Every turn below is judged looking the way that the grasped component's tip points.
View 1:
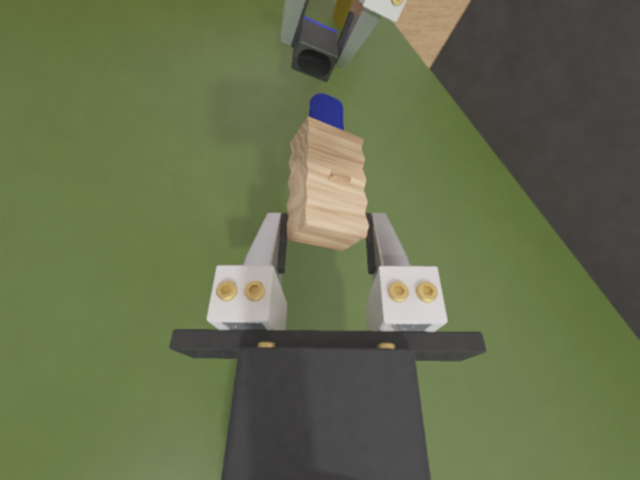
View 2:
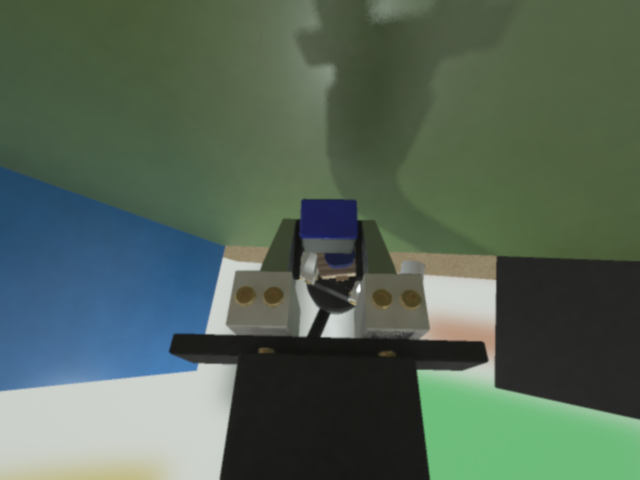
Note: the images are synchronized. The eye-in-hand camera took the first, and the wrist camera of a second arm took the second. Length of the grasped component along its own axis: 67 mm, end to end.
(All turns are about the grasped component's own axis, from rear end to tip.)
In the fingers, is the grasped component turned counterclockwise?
no
